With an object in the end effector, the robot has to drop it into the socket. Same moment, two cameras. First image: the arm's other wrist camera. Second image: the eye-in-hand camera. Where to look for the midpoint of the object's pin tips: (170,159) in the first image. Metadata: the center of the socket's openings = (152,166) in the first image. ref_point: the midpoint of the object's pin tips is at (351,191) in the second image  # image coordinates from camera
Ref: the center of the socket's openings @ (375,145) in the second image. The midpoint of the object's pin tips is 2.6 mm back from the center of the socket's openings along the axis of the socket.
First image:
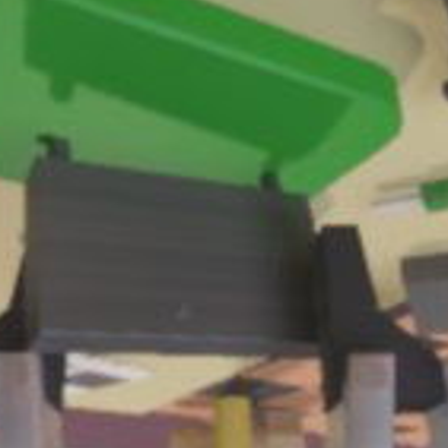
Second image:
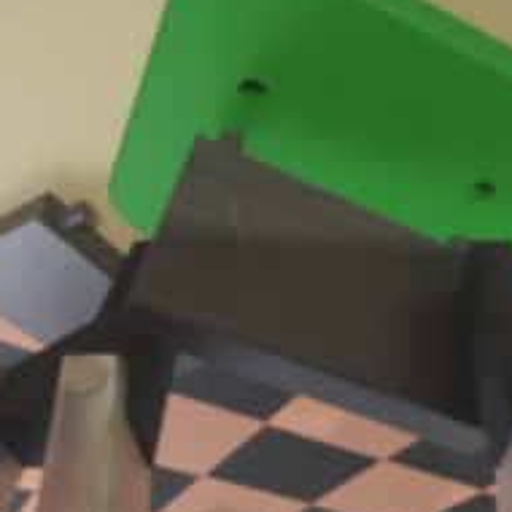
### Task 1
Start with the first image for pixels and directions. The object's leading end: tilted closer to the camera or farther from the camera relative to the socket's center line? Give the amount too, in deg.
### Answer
4 degrees farther
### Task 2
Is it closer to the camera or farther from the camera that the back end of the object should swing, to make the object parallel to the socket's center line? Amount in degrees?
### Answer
4 degrees farther
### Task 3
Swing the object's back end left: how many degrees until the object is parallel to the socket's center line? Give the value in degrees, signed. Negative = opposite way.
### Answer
+8
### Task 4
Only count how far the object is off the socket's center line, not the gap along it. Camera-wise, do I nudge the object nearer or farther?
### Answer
farther
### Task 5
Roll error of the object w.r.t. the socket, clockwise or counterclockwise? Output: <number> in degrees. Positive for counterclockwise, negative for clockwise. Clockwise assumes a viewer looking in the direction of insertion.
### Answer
+1
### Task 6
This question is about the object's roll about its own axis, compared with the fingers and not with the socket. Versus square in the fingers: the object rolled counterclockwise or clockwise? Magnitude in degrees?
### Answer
25 degrees clockwise
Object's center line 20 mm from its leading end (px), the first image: (184,255)
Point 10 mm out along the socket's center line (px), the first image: (151,212)
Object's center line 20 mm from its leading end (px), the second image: (335,286)
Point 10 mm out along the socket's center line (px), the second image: (379,185)
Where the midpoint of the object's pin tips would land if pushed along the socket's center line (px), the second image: (350,180)
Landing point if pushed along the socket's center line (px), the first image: (170,146)
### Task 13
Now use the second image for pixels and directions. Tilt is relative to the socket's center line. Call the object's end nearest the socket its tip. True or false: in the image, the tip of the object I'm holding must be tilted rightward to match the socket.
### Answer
False
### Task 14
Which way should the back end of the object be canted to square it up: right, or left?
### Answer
It should be canted right.
